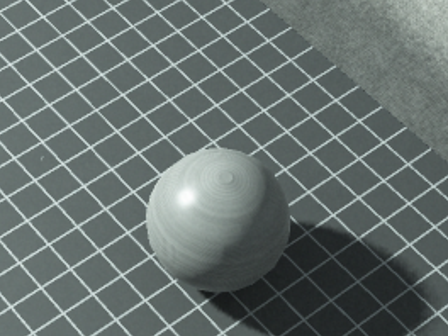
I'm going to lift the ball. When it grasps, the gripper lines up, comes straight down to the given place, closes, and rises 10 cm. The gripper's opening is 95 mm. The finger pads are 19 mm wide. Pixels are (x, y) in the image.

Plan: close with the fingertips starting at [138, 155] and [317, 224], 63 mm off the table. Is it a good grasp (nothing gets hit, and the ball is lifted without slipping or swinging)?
No
